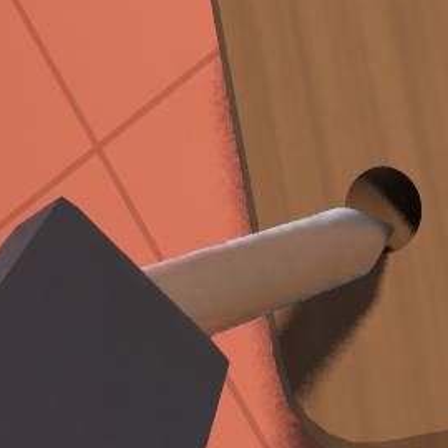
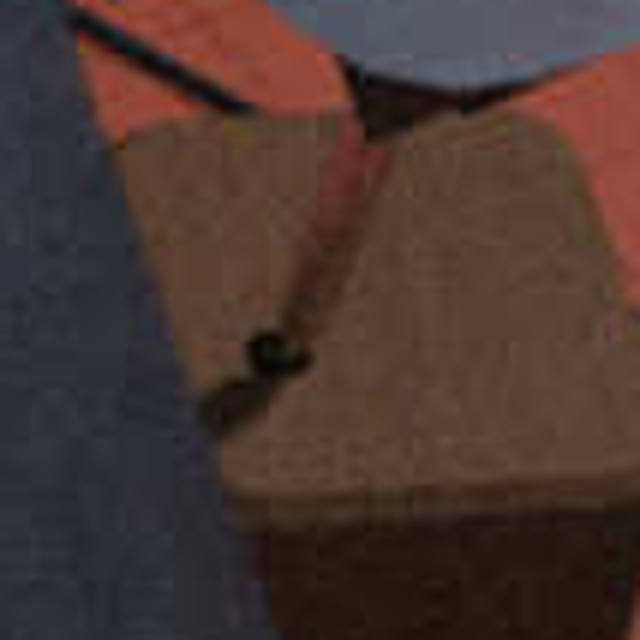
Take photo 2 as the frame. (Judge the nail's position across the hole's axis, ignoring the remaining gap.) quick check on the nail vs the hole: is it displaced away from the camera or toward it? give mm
toward the camera, 1 mm
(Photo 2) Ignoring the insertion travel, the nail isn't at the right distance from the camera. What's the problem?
It's too close to the camera.
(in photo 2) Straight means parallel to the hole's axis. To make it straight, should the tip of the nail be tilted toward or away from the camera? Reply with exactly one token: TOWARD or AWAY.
TOWARD
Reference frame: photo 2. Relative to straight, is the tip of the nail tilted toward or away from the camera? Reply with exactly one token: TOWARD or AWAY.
AWAY
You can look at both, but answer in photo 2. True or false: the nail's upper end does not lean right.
false
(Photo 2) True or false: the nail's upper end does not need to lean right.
true
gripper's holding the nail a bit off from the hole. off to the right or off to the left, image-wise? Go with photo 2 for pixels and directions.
to the right
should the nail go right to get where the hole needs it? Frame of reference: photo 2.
no
